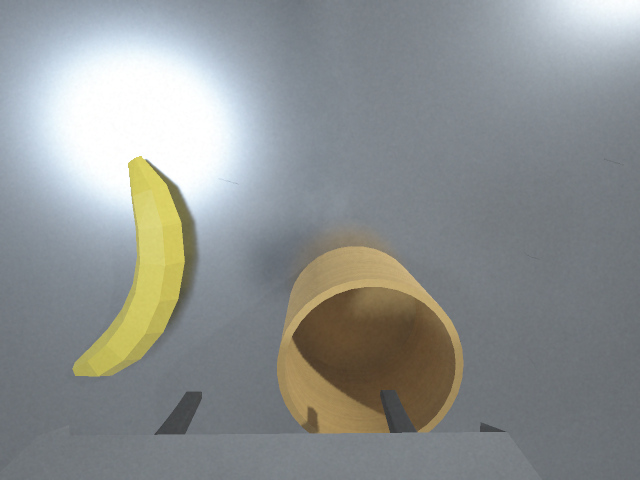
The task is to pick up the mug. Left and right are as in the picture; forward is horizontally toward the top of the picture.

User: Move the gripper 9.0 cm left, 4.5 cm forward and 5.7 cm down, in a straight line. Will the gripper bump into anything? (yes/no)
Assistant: yes
